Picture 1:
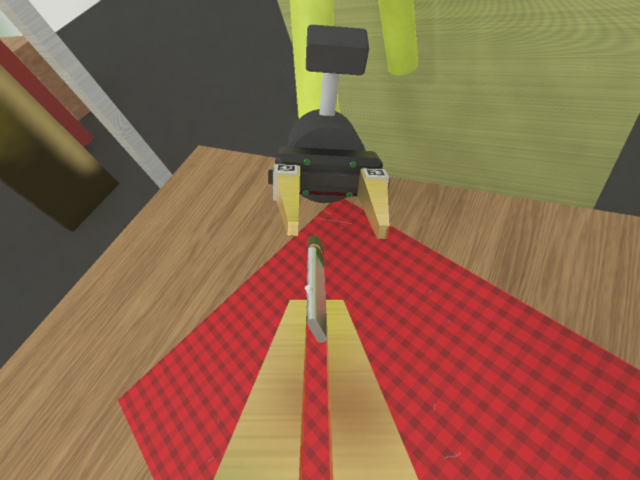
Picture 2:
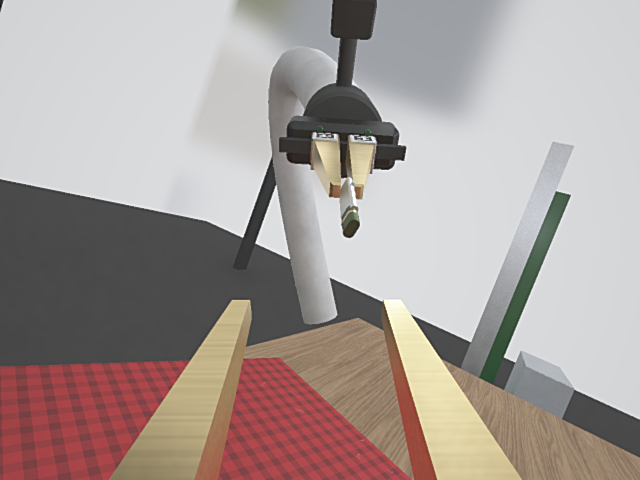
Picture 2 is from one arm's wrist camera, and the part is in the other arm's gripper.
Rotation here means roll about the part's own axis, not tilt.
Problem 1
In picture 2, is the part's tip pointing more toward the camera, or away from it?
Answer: Toward
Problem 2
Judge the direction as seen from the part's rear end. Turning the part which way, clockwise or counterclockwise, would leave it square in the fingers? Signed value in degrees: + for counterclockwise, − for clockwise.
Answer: -24
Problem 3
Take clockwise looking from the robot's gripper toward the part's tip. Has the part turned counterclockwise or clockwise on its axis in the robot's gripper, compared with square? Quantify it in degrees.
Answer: Counterclockwise, 24°
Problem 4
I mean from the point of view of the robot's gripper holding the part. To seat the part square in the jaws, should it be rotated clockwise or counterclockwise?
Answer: Clockwise
